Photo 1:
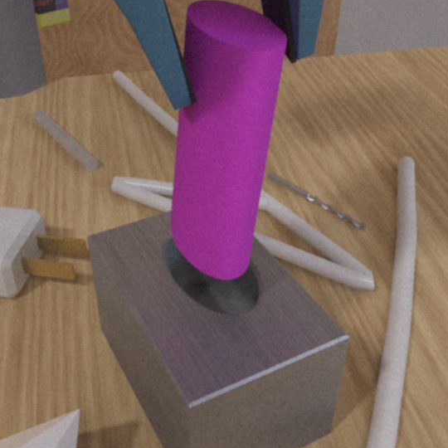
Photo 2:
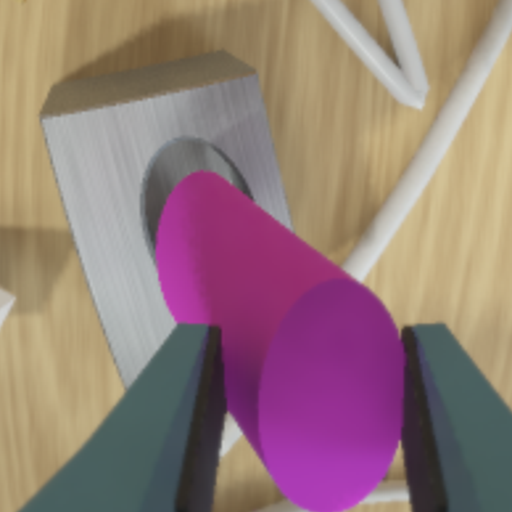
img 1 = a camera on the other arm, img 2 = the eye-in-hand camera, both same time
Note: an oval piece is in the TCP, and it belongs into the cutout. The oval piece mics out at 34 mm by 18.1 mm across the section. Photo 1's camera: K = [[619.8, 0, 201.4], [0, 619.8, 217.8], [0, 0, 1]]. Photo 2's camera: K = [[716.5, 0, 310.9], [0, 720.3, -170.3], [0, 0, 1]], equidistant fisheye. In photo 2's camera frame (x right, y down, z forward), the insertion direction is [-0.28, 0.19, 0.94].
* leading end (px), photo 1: (208, 236)
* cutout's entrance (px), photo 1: (210, 266)
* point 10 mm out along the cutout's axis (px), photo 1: (210, 237)
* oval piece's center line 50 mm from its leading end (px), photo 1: (232, 41)
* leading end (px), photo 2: (207, 259)
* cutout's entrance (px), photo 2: (202, 229)
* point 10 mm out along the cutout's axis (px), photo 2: (210, 247)
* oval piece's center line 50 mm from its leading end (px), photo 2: (322, 393)
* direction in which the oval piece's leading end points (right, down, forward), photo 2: [-0.39, 0.22, 0.90]
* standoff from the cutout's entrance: 12 mm
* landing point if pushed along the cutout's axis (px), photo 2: (197, 237)
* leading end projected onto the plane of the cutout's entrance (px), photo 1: (208, 271)
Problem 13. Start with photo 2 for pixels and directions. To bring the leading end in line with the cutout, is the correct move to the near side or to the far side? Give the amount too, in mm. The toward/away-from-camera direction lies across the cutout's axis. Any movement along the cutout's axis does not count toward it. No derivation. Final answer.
near side, 1 mm
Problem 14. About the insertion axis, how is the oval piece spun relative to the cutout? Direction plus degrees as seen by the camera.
CW 11°
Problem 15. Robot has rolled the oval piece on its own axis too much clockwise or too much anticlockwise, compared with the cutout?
clockwise
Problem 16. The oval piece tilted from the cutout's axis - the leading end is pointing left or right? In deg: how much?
left, 7°
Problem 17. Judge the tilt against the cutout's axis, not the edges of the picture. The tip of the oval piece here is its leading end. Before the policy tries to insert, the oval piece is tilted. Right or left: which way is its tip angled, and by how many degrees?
Left, 7 degrees
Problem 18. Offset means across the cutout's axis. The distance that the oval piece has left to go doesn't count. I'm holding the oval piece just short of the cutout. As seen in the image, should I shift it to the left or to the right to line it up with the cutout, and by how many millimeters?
To the right, 1 mm
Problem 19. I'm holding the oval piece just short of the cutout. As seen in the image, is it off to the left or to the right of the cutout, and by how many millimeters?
To the left, 1 mm
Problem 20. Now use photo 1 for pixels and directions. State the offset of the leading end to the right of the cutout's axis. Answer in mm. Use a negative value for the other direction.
0
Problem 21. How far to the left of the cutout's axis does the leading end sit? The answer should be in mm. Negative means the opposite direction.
0
